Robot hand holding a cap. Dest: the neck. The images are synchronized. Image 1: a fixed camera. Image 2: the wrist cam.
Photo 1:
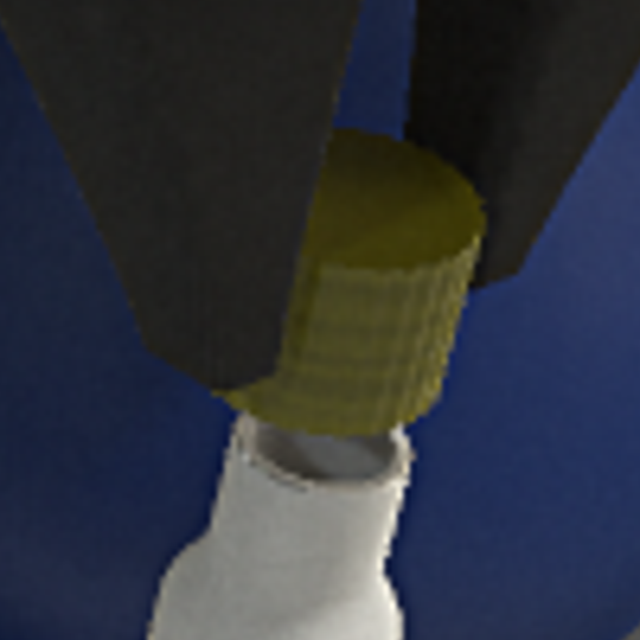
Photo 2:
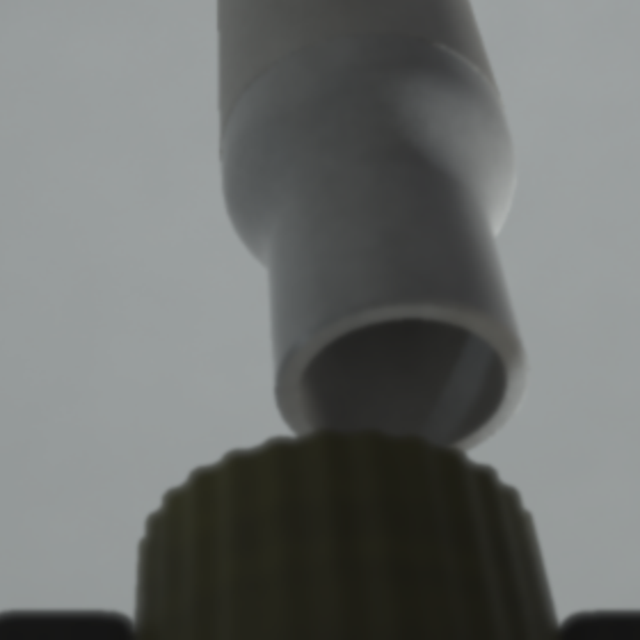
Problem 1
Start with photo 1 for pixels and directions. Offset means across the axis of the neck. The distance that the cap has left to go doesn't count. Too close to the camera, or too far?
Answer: Too close.
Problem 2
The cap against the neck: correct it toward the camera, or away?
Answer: away
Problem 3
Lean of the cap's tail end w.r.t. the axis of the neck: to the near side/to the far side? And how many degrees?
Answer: 0°
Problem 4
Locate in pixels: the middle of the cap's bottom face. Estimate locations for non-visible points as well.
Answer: (314, 362)
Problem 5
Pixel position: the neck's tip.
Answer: (323, 440)
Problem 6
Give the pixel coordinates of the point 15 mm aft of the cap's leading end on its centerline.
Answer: (351, 210)
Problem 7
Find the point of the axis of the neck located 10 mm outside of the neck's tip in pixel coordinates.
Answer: (347, 343)
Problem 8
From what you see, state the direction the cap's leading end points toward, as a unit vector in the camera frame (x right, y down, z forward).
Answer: [-0.06, 0.74, 0.67]
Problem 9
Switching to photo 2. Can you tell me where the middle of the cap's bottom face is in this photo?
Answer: (335, 556)
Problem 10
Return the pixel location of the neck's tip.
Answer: (402, 390)
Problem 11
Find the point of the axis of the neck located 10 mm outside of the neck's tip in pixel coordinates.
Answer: (426, 541)
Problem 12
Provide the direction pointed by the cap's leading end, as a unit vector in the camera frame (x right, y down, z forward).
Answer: [0.00, -0.59, 0.81]
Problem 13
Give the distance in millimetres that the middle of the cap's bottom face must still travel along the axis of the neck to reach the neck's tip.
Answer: 10.3 mm
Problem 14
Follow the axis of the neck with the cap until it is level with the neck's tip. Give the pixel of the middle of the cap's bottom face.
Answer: (320, 399)
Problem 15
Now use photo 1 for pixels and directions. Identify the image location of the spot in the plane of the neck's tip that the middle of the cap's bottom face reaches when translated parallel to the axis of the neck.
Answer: (289, 462)
